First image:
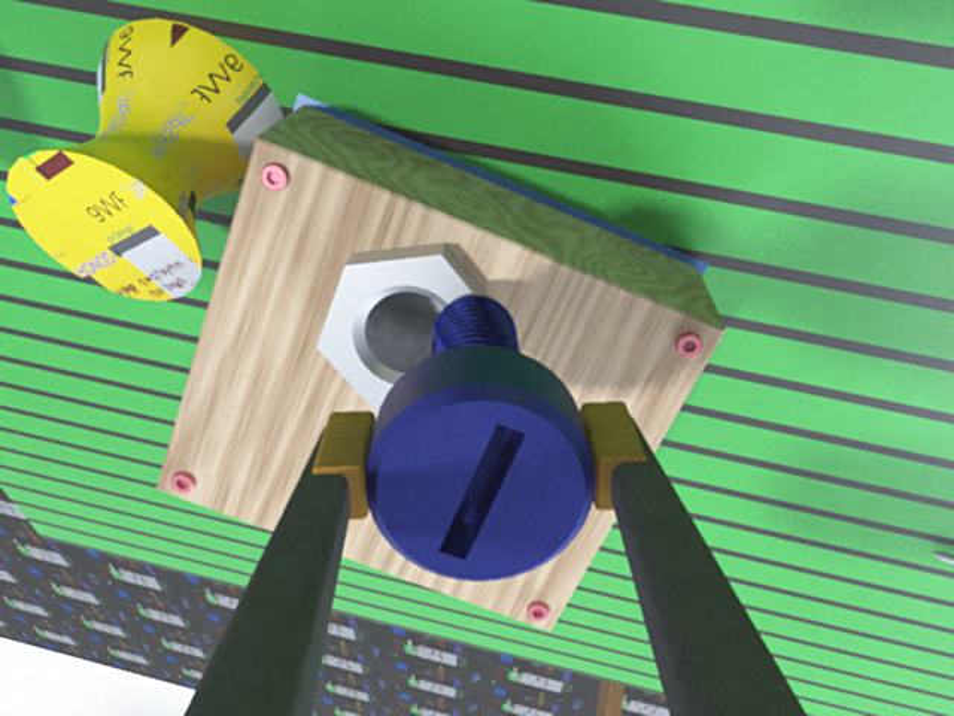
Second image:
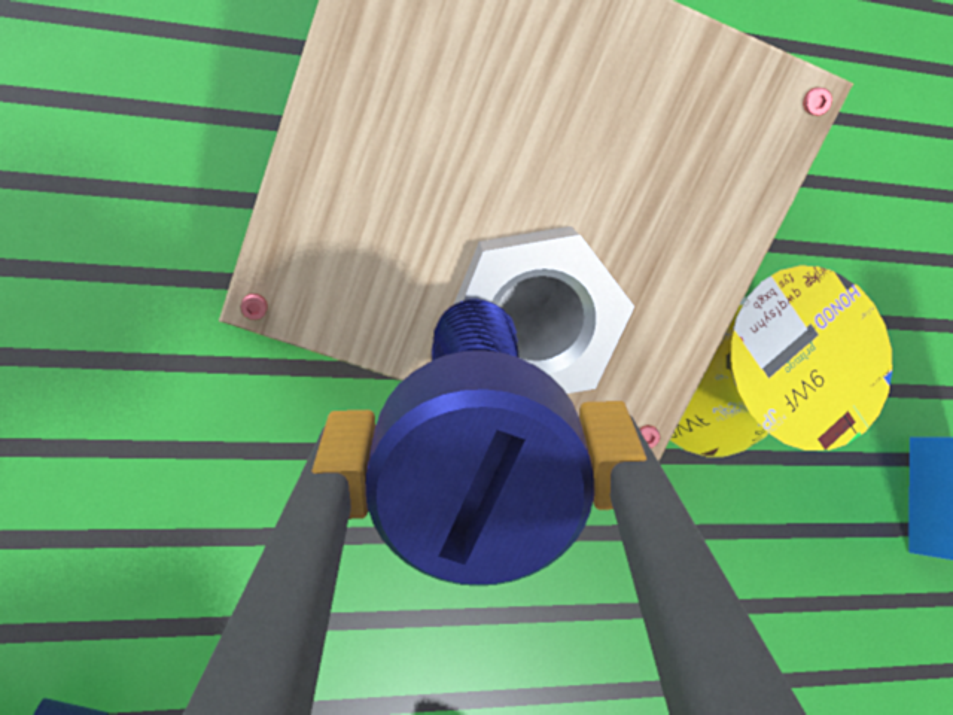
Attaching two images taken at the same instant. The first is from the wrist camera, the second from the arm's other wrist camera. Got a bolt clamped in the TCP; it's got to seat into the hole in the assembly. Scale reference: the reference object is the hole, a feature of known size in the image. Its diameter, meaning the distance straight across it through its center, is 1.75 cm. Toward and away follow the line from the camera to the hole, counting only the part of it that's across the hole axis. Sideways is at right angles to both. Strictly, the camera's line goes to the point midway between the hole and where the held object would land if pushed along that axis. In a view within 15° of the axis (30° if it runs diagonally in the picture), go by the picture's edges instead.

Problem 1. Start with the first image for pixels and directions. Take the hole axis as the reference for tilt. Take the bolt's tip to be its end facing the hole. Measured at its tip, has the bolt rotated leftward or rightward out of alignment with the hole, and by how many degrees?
Leftward, 4°
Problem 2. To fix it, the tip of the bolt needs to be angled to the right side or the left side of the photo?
It needs to be angled to the right side.
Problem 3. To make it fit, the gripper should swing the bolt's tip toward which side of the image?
Right
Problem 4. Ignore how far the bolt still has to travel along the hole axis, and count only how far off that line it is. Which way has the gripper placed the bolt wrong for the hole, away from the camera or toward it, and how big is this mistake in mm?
Toward the camera, 5.1 mm.
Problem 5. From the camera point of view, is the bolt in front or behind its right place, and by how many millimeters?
In front, 5.1 mm
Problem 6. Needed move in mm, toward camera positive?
-5.1 mm
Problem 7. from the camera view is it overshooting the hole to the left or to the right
to the right
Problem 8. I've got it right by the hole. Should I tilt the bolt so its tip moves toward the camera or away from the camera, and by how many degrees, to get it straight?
Tip toward the camera, 3°
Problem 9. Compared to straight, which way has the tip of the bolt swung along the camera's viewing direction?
Away from the camera
